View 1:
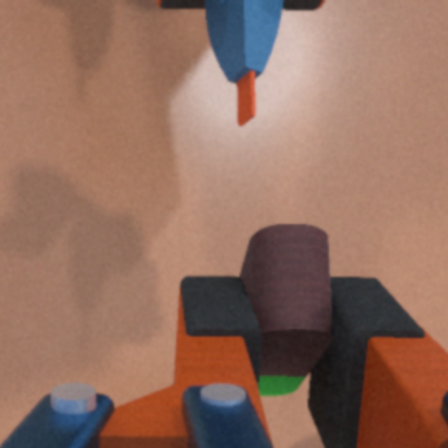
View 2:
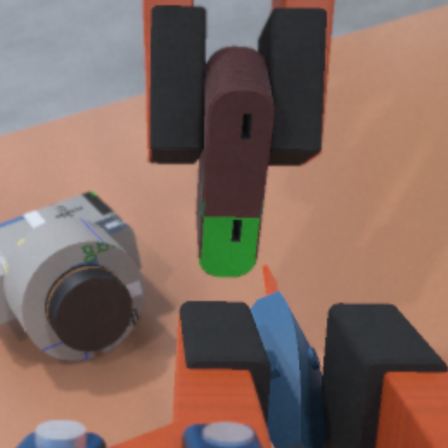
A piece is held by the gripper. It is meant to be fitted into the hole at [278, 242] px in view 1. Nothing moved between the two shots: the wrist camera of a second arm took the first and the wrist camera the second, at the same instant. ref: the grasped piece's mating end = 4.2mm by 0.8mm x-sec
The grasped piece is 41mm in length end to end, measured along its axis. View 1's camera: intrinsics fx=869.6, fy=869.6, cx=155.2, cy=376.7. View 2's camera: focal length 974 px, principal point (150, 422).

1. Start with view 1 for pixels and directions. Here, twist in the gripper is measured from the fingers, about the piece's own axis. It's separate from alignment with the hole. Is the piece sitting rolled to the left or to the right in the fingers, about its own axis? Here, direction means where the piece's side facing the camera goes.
right
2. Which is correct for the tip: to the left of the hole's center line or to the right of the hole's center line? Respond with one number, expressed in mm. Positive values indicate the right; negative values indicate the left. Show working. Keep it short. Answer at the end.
Tip at (246, 120), hole at (278, 242)
Gap along the axis ≈ 27.2 mm
Pushed straight in, it lands at (250, 270)
Its miss has a component of 28.8 px to the left
Scale that way ≈ 6.44 px/mm
Offset = 28.8 / 6.44 = 4.5 mm
Final answer: -4.5
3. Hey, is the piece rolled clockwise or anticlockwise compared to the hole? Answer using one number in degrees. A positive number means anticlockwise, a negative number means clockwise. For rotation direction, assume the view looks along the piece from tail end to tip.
29
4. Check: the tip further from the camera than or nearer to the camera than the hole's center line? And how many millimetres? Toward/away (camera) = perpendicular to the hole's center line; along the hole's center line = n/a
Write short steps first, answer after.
View 1: tip at (246, 120), hole at (278, 242)
View 2: tip at (269, 274), hole at (246, 127)
Let g be the gap along the axis, d the offset away from view 1's camera, and s the offset to the right in view 1
s ≈ -4.5 mm
In view 1 it looks 20.8 mm out along the axis: 0.92 g - 0.39 d - 0.01 s = 20.8
In view 2 it looks 23.3 mm out along the axis: 0.48 g + 0.82 d - 0.3 s = 23.3
Solving: g = 27.2 mm, d = 10.9 mm
Final answer: further, 10.9 mm
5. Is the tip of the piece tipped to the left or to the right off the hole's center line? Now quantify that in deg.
0°
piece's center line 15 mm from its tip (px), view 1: (244, 44)
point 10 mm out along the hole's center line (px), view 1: (276, 181)
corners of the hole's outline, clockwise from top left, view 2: (243, 114), (251, 114), (249, 139), (241, 139)
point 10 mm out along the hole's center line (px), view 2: (250, 156)
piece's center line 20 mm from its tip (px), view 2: (281, 355)
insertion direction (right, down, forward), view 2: [0.00, -0.71, 0.70]
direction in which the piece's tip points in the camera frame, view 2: [0.00, -0.71, 0.70]
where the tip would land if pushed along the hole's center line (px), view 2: (257, 184)
